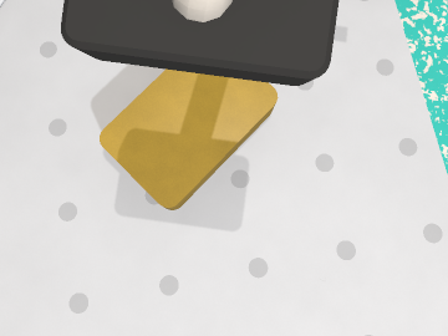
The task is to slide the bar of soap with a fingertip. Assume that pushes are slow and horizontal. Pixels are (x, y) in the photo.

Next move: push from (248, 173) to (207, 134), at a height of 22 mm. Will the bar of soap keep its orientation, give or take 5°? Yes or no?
Yes
